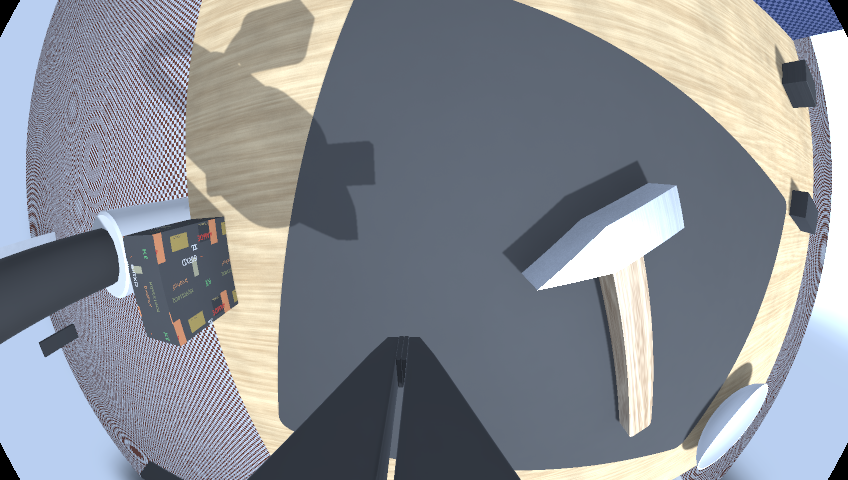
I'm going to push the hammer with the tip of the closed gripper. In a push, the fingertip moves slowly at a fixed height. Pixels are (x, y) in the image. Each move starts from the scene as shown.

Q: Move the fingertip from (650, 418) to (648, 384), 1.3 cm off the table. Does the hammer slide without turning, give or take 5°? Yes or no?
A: Yes

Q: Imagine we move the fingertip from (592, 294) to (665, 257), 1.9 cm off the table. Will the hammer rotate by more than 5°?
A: Yes

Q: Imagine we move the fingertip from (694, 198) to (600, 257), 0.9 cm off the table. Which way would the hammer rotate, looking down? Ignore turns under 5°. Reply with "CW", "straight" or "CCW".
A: straight

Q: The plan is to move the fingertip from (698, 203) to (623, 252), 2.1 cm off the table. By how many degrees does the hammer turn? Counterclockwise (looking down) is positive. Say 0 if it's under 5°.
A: 0

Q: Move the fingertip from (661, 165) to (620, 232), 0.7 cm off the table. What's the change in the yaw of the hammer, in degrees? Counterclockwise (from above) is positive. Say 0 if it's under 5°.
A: 0

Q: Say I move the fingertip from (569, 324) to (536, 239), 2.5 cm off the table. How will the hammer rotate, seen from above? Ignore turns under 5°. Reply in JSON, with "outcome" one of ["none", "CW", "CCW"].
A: {"outcome": "CW"}

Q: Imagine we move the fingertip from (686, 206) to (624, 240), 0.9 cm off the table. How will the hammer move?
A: It slides along with almost no turn.

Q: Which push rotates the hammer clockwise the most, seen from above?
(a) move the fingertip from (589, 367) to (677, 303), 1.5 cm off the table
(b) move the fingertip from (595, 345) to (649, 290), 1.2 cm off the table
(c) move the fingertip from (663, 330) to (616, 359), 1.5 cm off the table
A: (c)
